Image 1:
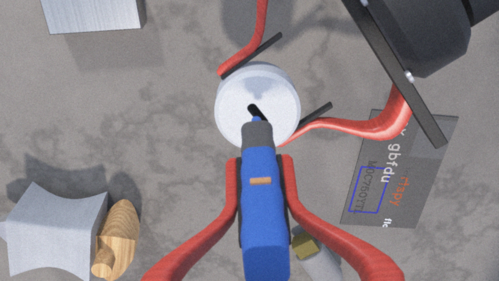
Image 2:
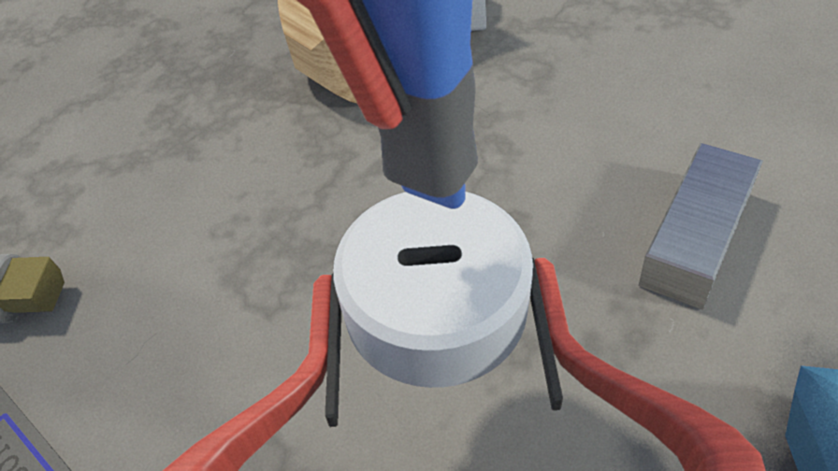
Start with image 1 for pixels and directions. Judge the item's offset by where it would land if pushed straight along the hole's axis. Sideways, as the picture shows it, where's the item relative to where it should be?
Too far left

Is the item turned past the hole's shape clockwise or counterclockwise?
clockwise

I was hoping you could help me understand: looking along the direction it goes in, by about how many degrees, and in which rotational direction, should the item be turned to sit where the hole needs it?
33° counterclockwise

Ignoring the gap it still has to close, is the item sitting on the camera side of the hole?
Yes

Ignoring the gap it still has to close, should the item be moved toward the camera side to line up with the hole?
No

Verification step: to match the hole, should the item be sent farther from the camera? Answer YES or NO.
YES

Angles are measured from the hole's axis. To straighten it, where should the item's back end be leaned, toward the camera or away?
It should be leaned toward the camera.

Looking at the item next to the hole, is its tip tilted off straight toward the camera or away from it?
Its tip is tilted off toward the camera.

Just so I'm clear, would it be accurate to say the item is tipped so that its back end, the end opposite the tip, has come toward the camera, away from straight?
No
